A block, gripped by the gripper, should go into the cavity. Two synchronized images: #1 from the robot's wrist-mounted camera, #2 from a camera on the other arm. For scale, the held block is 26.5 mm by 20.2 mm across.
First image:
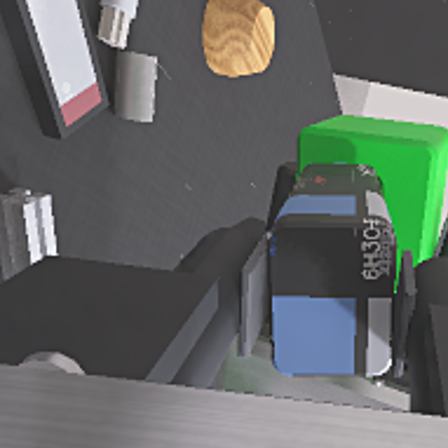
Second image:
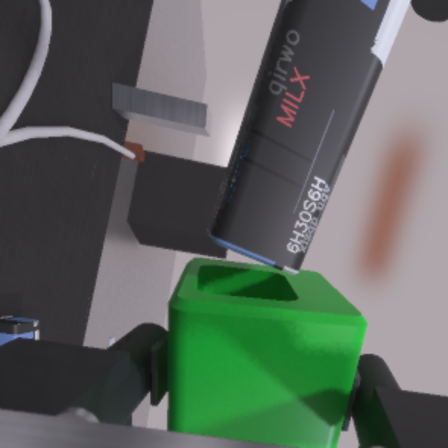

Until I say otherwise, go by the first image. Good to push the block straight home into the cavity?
No. Swing the block's rear end 15 degrees left and 3 degrees down in the image, pivoting on its tip. Twist it 4 degrees clockwise, as seen from its rear end. Shift the block 3.4 mm down in the image. Then guide it straight in.

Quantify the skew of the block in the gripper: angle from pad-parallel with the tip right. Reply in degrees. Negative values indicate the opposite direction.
-3

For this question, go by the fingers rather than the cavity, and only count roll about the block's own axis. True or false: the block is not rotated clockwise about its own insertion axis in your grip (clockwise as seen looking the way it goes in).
True

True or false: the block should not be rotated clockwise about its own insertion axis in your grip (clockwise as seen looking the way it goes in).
False
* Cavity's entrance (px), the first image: (343, 218)
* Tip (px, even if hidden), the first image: (339, 211)
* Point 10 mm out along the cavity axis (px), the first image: (333, 228)
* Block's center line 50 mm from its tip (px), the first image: (335, 268)
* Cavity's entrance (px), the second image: (245, 280)
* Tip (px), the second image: (248, 253)
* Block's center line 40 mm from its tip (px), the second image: (316, 65)
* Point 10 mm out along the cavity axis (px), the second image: (249, 236)
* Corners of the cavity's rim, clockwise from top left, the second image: (200, 263), (282, 273), (302, 302), (192, 291)
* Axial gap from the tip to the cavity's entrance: 5.9 mm
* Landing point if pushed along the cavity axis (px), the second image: (246, 277)
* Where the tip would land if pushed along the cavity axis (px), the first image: (345, 206)
